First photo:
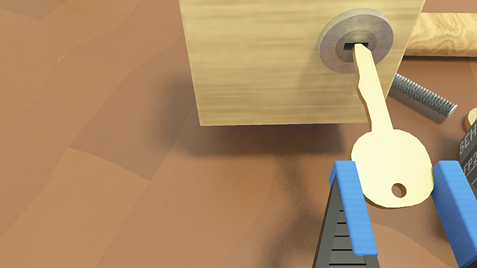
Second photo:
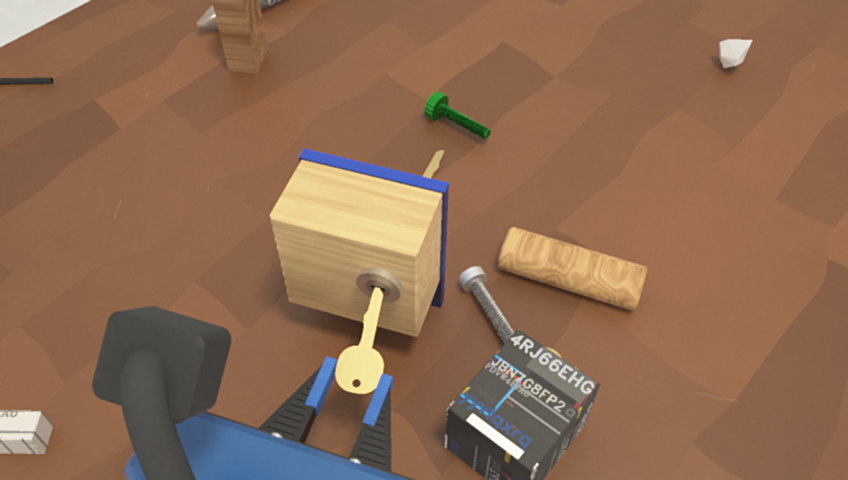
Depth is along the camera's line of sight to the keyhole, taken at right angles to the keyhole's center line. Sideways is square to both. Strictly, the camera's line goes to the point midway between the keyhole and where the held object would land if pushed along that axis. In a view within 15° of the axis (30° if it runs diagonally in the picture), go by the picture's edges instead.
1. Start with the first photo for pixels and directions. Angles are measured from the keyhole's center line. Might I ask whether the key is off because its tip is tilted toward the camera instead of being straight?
Yes
